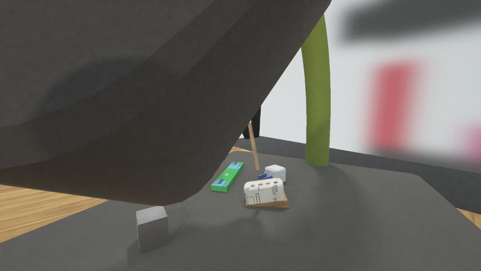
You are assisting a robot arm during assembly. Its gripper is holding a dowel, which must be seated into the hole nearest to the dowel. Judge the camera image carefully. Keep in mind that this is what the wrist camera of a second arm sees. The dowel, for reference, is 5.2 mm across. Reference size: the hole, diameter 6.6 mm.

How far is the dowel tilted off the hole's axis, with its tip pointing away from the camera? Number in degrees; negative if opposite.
-1
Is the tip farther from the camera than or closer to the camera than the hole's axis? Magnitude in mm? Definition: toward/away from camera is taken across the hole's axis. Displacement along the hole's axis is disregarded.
Can't tell exactly from this view: somewhere between 12 mm closer and 2 mm farther. A closer look or another angle would help.
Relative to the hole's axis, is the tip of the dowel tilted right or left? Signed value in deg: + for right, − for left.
0
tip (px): (257, 169)
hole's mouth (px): (260, 184)
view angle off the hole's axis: 67°
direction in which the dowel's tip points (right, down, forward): [0.18, 0.98, 0.11]
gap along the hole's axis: 22 mm
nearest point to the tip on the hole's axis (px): (257, 169)
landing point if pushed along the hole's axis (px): (260, 185)
